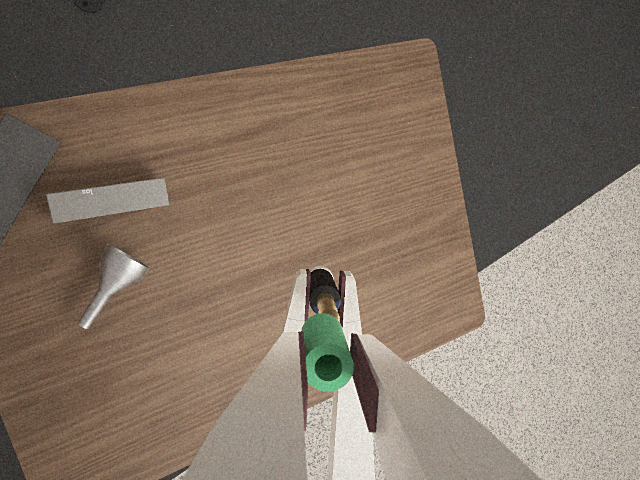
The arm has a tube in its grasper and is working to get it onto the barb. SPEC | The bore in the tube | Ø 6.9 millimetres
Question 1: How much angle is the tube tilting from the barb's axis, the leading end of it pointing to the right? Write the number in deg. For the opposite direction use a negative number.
0.0
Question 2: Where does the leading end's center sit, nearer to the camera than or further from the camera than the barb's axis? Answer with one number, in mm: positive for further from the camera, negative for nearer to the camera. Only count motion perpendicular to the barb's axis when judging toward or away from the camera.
-1.6
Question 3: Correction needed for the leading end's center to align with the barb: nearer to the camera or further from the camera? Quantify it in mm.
Further, 1.6 mm
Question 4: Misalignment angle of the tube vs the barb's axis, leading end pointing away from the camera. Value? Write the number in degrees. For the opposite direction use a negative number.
-0.1
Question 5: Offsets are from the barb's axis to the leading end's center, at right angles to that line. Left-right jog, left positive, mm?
-3.4 mm
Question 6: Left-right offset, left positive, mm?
3.4 mm
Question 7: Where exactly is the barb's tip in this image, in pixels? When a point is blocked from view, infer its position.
(331, 324)
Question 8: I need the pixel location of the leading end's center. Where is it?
(321, 333)
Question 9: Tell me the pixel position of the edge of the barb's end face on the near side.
(329, 316)
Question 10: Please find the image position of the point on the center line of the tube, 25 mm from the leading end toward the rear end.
(328, 366)
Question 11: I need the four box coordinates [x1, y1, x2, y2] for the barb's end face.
[323, 316, 339, 331]
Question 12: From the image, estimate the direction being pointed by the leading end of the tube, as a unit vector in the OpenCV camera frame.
[-0.06, -0.14, 0.99]
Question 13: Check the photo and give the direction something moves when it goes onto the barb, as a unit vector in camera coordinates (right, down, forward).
[-0.06, -0.14, 0.99]
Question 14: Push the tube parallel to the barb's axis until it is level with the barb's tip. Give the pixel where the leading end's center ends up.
(319, 321)
